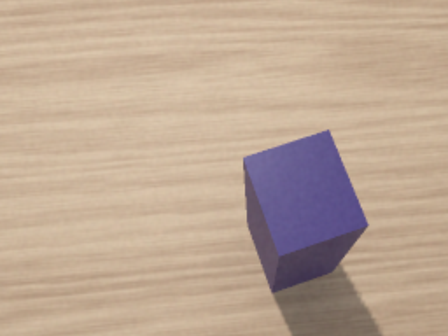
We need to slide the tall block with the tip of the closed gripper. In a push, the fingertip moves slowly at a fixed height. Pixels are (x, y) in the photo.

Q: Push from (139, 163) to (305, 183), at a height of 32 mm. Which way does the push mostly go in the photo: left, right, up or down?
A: right

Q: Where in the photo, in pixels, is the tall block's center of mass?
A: (295, 225)

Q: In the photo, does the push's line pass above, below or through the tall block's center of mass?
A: Above it

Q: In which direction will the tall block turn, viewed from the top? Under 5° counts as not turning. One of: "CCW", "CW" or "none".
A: CW
